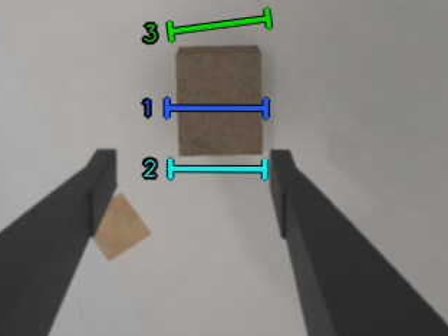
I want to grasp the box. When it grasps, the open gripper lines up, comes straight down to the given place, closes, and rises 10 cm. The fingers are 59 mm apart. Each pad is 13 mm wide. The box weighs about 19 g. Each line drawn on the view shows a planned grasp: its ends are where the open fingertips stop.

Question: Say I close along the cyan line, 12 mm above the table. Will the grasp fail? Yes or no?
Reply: Yes
